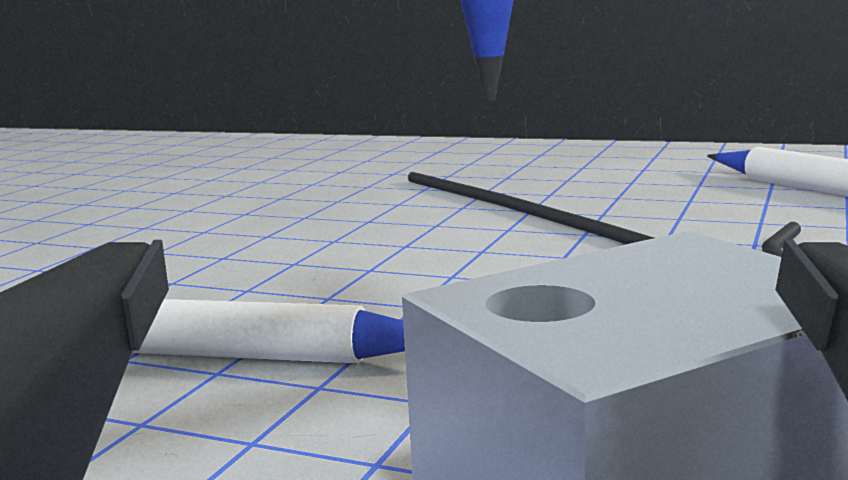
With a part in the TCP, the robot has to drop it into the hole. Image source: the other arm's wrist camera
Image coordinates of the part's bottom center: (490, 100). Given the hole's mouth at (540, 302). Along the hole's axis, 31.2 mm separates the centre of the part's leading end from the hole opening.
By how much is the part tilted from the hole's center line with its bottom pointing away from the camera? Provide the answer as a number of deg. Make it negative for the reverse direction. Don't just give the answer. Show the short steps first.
If it were straight, the part would be seen about 83° from end-on
It's seen about 83° from end-on
Its tail end leans 83 - 83 = 0°
=> 0
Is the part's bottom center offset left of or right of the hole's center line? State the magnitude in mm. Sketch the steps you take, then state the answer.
Bottom at (490, 100), hole at (540, 302)
Gap along the axis ≈ 31.2 mm
Pushed straight in, it lands at (496, 297)
Its miss has a component of 43.9 px left
Scale that way ≈ 6.41 px/mm
Offset = 43.9 / 6.41 = 6.8 mm
=> Left, 6.8 mm
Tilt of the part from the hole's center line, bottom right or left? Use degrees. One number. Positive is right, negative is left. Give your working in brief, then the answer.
Bottom at (490, 100)
10 mm back along its center line: (488, 31)
If it were straight, that would be at (488, 31)
The difference has a component of 0.0 px right
At about 6.84 px/mm, that's 0.0 / 6.84 = 0.0 mm
Its tail end leans asin(0.0 / 10) = 0° that way
=> 0
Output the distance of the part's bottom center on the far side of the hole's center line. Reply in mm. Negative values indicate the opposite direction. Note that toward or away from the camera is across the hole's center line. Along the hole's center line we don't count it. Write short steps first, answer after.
Bottom at (490, 100), hole at (540, 302)
Gap along the axis ≈ 31.2 mm
Pushed straight in, it lands at (496, 297)
Its miss has a component of 5.8 px farther from the camera
Scale that way ≈ 2.13 px/mm
Offset = 5.8 / 2.13 = 2.7 mm
=> 2.7
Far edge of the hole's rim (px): (538, 285)
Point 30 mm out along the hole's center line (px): (536, 109)
